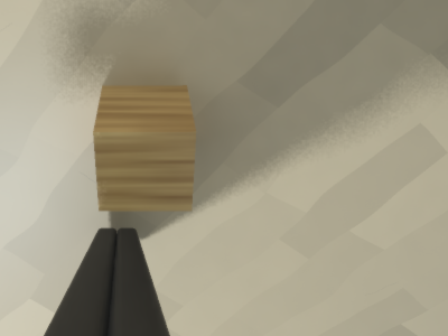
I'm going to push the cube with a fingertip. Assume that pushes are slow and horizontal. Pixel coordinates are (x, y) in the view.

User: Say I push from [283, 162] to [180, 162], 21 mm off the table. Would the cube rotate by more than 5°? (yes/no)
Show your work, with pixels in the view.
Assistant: In the view, it goes mostly left.
The center of mass is at [144, 145]. Projected to the push's height, it's at [144, 161].
The push's line passes through the center of mass.
Pushing left, through the center of mass, slides it with almost no turn.
Answer: no
